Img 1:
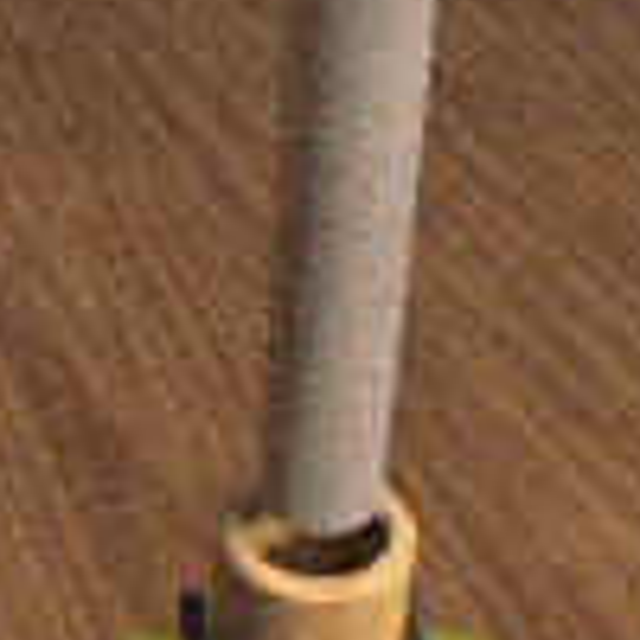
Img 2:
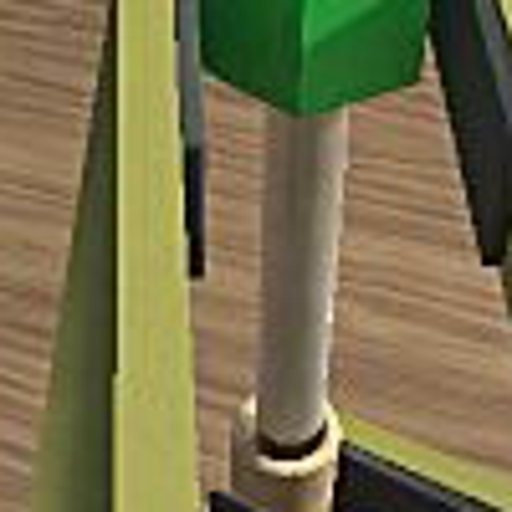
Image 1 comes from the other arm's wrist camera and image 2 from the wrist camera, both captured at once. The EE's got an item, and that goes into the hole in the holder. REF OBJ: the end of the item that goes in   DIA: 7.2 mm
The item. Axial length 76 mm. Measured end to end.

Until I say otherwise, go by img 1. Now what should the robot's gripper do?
It's lined up and straight, so slide it straight in.
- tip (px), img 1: (316, 504)
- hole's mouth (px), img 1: (316, 525)
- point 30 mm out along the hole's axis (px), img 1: (361, 71)
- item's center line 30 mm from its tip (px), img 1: (356, 36)
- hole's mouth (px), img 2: (286, 427)
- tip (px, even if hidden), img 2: (288, 420)
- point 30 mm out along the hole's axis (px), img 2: (300, 249)
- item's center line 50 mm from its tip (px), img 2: (307, 82)
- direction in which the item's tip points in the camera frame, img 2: [0.03, 0.77, 0.64]
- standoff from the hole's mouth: 2.0 mm
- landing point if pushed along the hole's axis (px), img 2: (287, 430)
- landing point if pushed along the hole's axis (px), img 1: (314, 529)
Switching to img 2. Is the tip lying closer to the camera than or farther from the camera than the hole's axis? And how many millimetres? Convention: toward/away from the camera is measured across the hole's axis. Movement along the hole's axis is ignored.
closer, 0.4 mm
